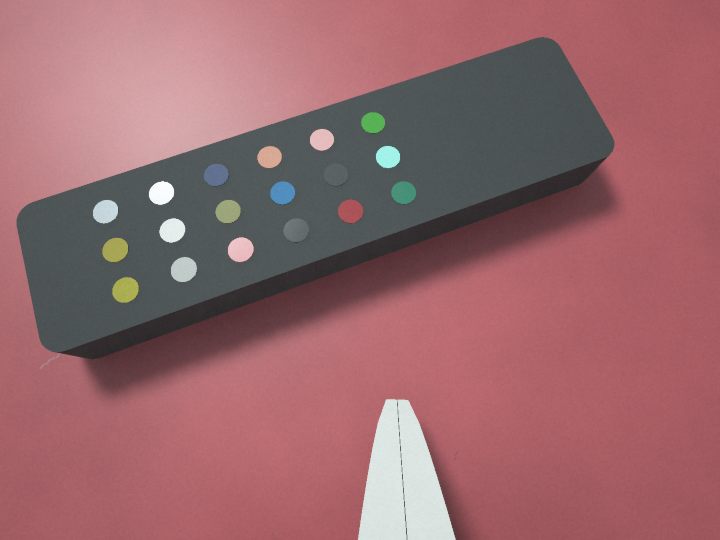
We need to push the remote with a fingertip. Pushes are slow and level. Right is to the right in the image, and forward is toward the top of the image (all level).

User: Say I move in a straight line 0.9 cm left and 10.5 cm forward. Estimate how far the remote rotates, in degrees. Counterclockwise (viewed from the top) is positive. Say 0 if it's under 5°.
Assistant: 36
